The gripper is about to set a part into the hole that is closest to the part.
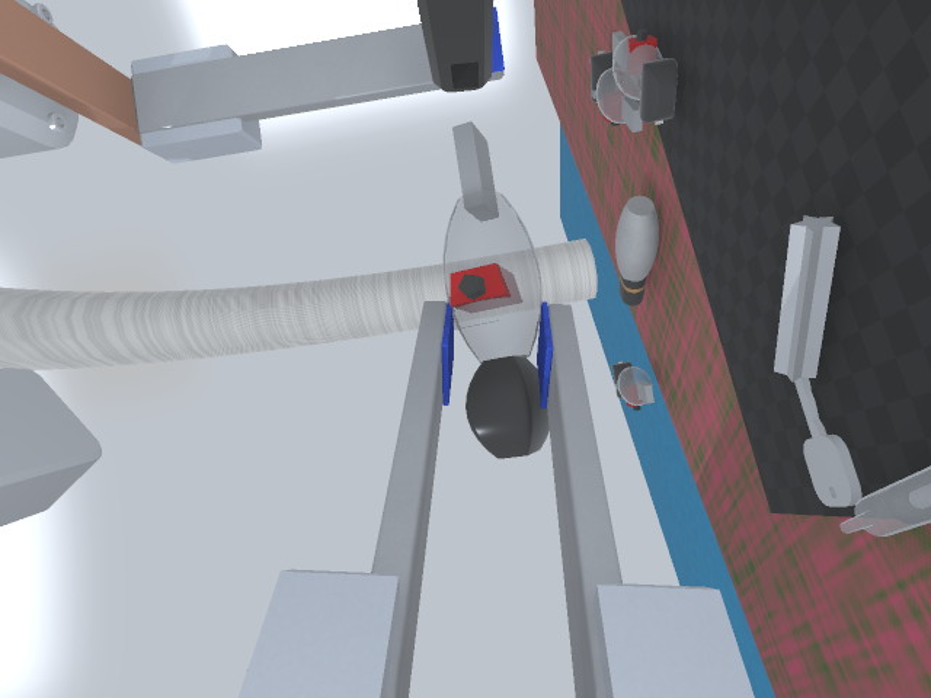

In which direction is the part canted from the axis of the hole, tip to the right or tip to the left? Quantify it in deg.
left, 3.7 degrees

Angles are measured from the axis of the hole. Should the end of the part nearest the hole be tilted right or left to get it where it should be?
right

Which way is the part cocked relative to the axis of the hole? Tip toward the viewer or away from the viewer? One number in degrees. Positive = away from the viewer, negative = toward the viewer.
6.2

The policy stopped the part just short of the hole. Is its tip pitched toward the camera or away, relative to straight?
Its tip is pitched away from the camera.

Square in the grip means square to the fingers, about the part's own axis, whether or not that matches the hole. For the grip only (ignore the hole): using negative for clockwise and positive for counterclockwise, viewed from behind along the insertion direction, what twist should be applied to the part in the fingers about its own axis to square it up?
-18.2°

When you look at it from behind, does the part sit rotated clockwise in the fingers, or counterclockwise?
counterclockwise

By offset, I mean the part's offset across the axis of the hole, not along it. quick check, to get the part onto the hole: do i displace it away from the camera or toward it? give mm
away from the camera, 2.7 mm

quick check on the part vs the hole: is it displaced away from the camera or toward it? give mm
toward the camera, 2.7 mm

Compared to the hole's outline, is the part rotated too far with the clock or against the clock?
against

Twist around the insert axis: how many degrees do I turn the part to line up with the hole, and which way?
17.3°, clockwise

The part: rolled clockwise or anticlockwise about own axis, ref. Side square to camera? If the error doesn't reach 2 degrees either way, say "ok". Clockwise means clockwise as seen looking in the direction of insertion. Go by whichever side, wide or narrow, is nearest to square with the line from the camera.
anticlockwise
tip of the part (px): [470, 133]
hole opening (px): [465, 76]
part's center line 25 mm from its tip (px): [485, 229]
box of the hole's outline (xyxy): [450, 61, 478, 89]
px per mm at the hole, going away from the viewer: 1.8
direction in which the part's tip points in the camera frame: [-0.15, -0.98, 0.11]

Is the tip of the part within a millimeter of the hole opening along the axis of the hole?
no
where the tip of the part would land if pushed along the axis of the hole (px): [464, 71]
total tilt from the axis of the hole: 7.2 degrees
